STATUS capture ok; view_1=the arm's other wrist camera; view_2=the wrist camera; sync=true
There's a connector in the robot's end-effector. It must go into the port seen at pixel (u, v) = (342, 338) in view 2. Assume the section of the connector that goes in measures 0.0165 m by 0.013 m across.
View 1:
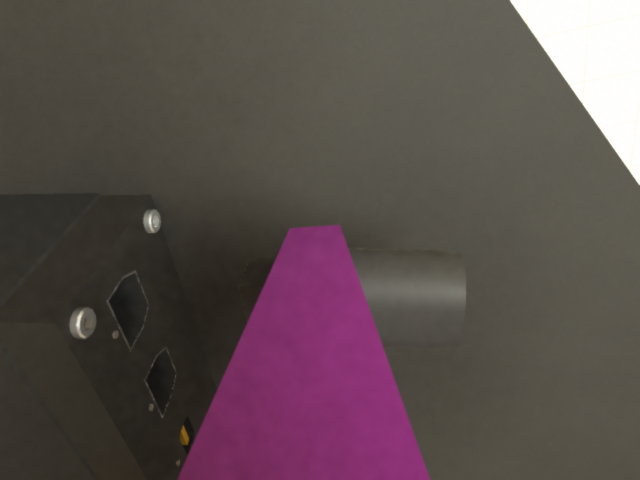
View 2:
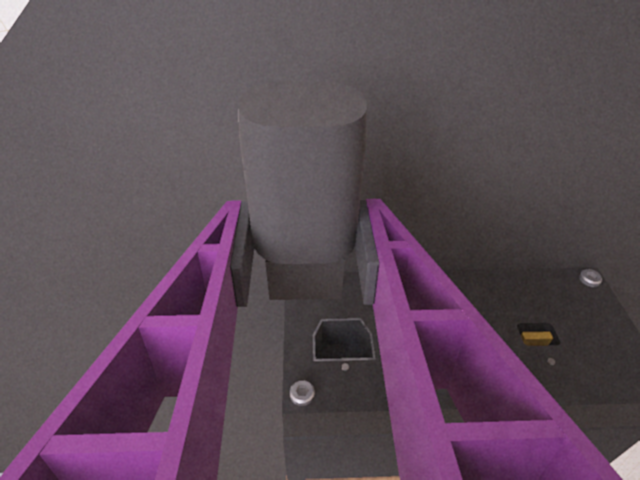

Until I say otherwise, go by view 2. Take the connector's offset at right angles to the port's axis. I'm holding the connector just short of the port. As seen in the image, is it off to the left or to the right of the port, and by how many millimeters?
To the left, 10.6 mm
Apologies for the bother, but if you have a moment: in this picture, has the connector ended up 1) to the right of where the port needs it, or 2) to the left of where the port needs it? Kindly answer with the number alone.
2
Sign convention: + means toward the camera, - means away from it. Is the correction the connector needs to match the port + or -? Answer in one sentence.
The correction is -.
